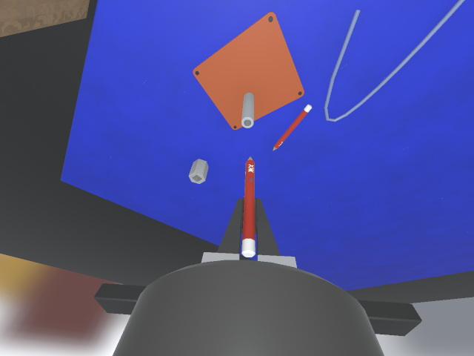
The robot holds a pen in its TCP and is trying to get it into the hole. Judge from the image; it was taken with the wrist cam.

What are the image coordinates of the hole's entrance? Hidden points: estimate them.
(247,122)
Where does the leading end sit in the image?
(250,156)
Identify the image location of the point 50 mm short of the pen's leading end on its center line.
(249,201)
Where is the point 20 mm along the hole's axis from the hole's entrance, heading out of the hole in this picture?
(246,133)
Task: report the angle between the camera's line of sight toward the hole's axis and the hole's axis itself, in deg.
30°
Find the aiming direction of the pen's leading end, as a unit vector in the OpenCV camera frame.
[0.07, -0.68, 0.73]
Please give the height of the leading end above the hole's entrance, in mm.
55.6 mm
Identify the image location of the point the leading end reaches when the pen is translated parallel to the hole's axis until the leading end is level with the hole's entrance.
(251,123)
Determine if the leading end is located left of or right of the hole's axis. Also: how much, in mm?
Right, 4.1 mm
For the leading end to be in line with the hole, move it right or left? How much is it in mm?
Left, 4.1 mm
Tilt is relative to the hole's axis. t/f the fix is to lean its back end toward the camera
false
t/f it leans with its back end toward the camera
true
